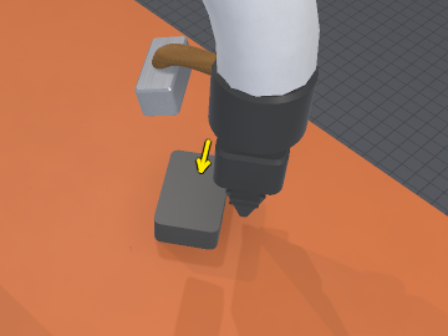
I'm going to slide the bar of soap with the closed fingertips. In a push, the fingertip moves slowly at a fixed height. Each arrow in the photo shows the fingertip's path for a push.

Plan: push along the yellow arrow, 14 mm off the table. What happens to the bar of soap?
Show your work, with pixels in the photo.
The push goes from (208, 141) to (201, 170).
In the photo, it goes mostly down.
The center of mass is at (193, 198).
The push's line passes through the center of mass.
Pushing down, through the center of mass, slides it with almost no turn.
Answer: It slides along with almost no turn.
